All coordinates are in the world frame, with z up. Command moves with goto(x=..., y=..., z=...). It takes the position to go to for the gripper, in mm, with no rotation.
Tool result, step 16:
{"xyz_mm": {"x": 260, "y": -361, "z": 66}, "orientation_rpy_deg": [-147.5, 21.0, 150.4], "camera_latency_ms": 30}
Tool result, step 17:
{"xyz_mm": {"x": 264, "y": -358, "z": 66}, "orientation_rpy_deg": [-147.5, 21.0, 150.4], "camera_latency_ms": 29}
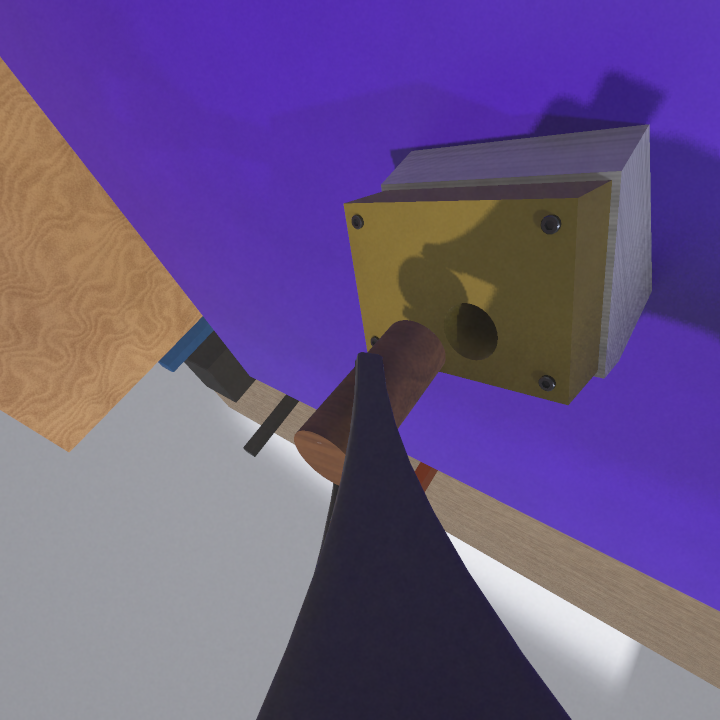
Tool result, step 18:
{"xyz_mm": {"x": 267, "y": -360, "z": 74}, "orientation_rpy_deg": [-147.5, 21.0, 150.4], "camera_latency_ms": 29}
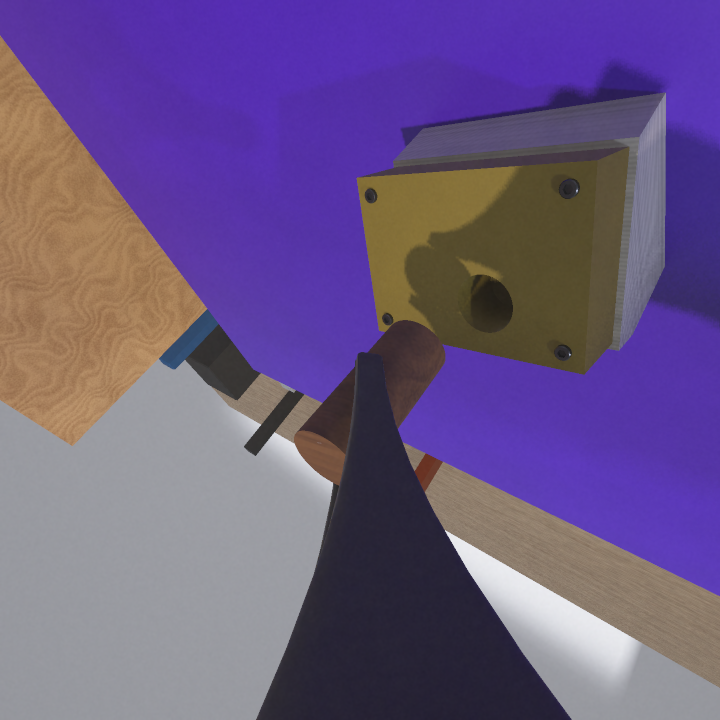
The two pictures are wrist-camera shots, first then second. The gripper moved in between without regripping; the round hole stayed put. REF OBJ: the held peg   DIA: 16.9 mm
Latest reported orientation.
[-147.5, 21.0, 150.4]
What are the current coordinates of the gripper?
{"x": 267, "y": -360, "z": 74}
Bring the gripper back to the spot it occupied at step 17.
goto(x=264, y=-358, z=66)
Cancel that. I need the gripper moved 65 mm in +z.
goto(x=267, y=-360, z=139)
